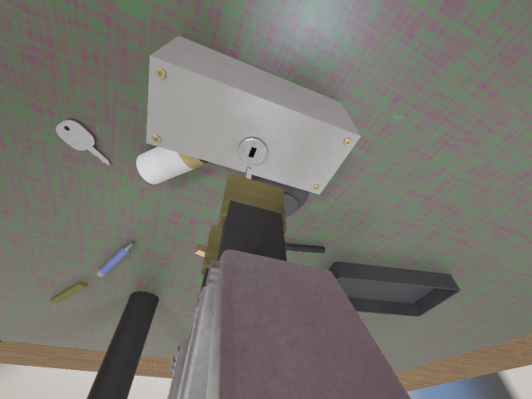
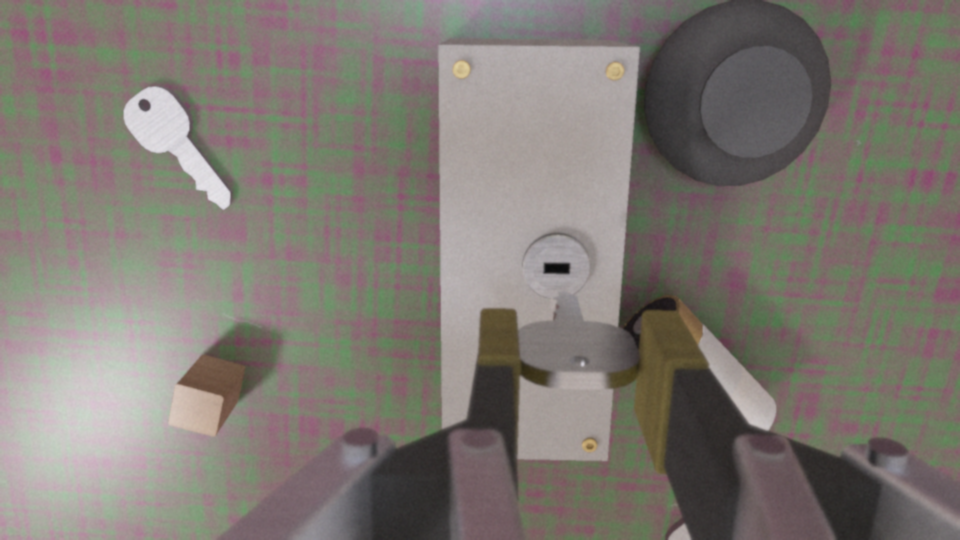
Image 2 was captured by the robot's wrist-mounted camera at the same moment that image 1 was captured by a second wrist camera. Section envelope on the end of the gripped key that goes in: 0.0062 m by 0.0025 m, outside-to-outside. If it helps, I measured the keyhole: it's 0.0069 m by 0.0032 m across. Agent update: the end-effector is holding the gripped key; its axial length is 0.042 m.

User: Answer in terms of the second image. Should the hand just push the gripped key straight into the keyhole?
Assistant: Not yet. Shift the gripped key 1.3 mm to the near side. Then guide it straight in.

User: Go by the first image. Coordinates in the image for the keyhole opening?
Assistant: (252, 152)

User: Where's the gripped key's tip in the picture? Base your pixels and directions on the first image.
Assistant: (248, 168)

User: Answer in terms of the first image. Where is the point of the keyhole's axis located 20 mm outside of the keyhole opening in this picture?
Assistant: (250, 173)

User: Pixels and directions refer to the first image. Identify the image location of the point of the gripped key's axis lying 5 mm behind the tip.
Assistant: (248, 173)

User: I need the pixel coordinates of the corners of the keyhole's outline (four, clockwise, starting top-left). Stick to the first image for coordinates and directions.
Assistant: (251, 146), (257, 148), (253, 158), (248, 156)

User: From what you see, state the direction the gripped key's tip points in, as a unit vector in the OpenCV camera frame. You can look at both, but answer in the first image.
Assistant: [0.00, -0.68, 0.73]

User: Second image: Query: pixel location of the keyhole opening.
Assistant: (556, 268)

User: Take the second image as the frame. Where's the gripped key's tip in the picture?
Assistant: (562, 296)

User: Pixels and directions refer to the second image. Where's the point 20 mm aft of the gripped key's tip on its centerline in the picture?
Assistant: (570, 330)

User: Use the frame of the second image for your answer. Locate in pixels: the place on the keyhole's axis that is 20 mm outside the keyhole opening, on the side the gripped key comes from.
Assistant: (563, 296)

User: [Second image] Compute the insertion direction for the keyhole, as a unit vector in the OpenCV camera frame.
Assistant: [0.02, -0.33, 0.94]

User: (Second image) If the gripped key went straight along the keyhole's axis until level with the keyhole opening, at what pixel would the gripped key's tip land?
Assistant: (556, 273)

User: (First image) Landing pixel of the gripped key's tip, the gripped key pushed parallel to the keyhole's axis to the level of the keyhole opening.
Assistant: (250, 151)
